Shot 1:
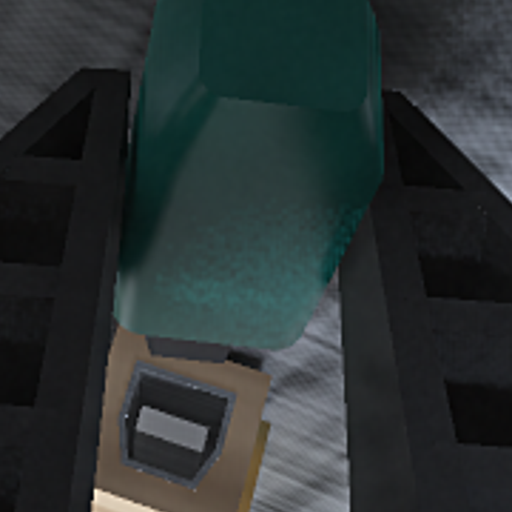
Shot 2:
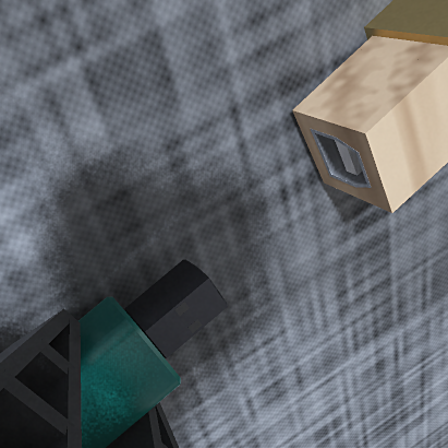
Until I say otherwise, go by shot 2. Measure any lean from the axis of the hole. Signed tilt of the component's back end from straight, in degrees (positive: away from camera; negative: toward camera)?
-3°
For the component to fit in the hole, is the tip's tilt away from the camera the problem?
Yes
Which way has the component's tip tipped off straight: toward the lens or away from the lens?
Away from the lens, by 3°.
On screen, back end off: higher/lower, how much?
Higher, 3°
